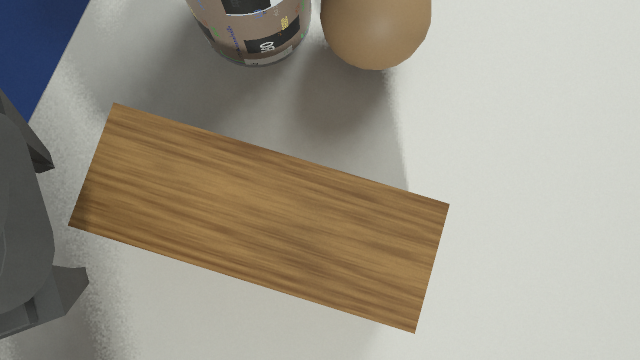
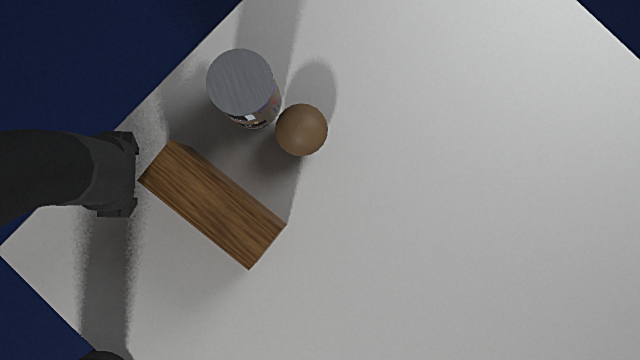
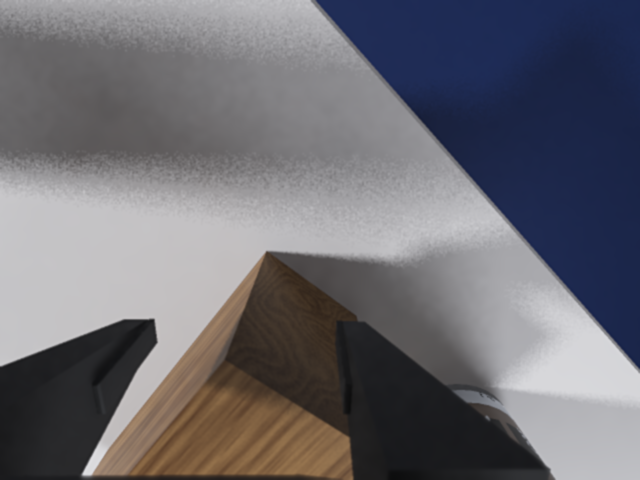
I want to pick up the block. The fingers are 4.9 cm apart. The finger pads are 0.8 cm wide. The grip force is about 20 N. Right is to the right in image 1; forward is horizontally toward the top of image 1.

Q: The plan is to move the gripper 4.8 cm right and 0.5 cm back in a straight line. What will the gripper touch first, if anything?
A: The block
